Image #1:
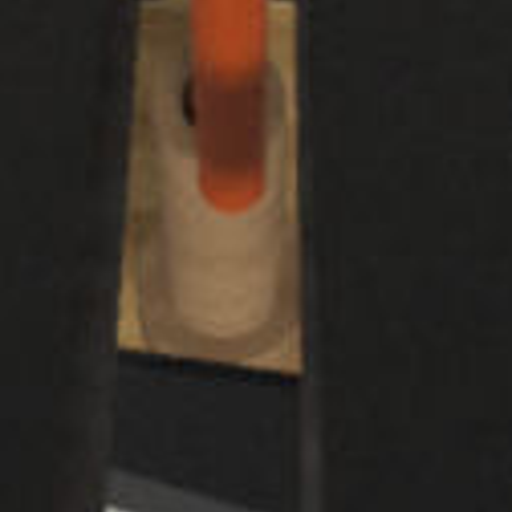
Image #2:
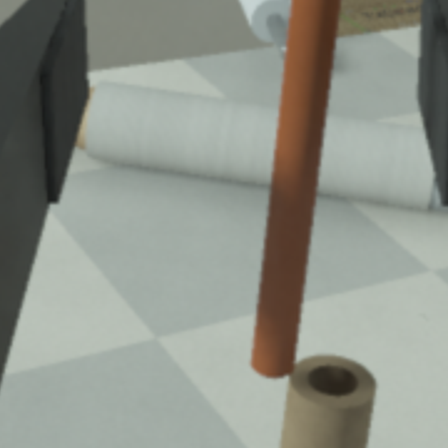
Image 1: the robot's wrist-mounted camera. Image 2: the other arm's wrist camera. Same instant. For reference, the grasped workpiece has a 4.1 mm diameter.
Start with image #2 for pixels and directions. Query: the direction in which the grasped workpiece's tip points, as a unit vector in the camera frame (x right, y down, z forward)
[-0.10, 0.91, 0.40]
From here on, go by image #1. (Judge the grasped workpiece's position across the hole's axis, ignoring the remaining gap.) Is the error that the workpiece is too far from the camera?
No
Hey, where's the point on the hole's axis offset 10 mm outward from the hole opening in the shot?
(218, 34)
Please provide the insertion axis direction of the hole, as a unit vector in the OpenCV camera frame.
[0.00, 0.50, 0.87]
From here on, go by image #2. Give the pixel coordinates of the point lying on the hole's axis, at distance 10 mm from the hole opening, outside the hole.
(346, 289)
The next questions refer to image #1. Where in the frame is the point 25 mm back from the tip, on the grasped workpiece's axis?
(228, 11)
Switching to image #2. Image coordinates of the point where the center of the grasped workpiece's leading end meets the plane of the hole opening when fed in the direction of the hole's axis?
(270, 386)
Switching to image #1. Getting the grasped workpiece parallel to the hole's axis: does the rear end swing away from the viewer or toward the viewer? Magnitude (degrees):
0 degrees
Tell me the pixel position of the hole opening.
(219, 100)
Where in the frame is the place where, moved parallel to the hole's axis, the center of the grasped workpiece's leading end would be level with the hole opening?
(232, 194)
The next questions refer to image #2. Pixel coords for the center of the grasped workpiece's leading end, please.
(272, 367)
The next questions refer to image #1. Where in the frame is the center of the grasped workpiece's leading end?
(232, 182)
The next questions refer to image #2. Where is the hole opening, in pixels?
(332, 380)
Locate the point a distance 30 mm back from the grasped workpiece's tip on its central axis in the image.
(308, 70)
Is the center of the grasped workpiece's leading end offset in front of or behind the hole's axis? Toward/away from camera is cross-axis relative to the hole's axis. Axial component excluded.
In front
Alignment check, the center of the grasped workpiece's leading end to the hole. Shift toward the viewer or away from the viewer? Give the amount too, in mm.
Away, 2.3 mm
